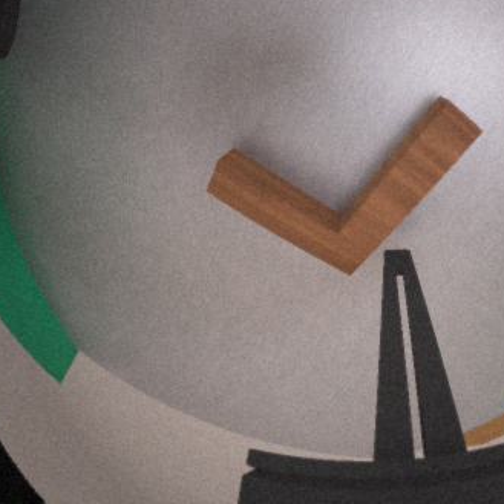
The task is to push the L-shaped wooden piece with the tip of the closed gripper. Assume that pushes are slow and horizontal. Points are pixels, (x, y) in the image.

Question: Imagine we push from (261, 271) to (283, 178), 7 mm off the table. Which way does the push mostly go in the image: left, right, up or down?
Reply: up

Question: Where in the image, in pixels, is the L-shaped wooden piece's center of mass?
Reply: (342, 197)

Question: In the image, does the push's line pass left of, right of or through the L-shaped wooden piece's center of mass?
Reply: Left of it

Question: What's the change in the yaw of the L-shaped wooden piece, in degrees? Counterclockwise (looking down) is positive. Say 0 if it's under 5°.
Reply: -21
